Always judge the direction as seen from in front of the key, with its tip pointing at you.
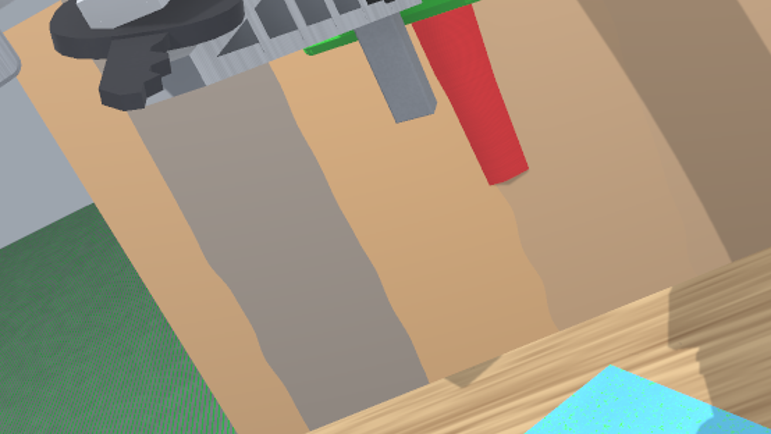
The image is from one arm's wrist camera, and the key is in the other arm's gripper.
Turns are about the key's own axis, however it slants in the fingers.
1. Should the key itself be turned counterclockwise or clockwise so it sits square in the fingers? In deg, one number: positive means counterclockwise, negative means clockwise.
20

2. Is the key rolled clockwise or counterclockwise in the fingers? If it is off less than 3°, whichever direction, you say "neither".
clockwise
